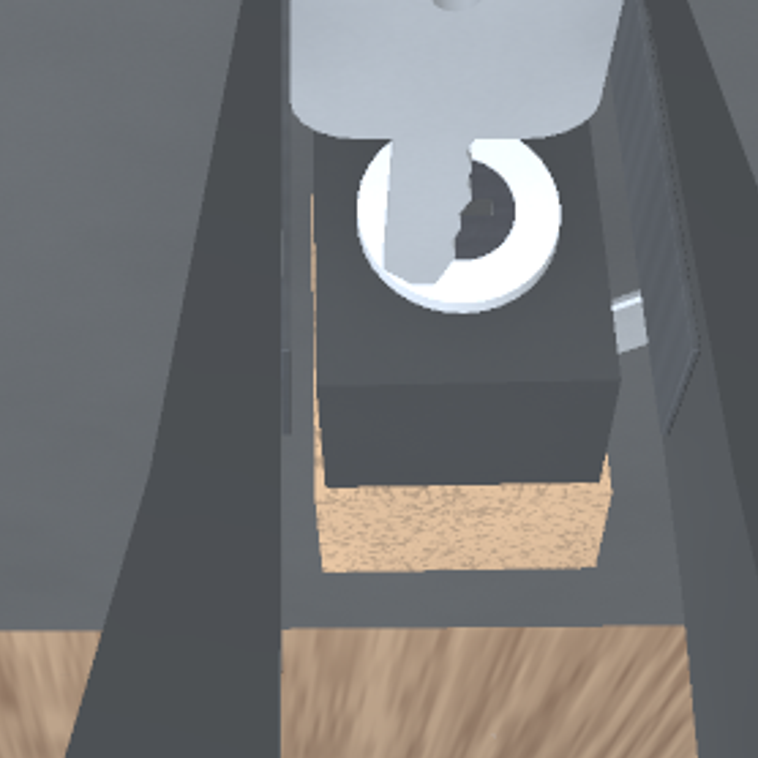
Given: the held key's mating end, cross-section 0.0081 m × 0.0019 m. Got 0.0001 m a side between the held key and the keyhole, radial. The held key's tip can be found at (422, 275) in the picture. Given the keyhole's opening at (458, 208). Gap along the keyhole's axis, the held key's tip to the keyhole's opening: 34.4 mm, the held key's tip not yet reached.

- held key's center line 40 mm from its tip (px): (448, 47)
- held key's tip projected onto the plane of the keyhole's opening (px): (421, 413)
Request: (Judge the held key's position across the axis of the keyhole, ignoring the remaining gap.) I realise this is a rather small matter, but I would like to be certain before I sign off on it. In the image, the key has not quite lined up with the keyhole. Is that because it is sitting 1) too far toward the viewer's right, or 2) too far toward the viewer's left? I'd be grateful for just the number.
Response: 2
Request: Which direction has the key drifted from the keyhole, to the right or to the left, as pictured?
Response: It has drifted to the left.
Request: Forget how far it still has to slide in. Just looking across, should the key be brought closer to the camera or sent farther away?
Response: farther away
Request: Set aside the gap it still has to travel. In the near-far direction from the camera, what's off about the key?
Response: It's too near the camera.
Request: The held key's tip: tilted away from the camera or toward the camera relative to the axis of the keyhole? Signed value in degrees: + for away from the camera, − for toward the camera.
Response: -1
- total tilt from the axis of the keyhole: 3°
